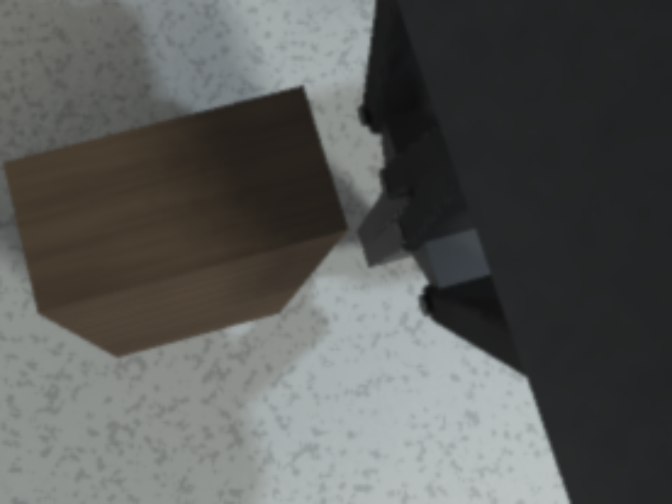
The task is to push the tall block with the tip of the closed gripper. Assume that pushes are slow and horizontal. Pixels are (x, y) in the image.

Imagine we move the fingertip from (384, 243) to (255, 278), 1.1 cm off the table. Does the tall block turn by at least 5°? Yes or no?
No
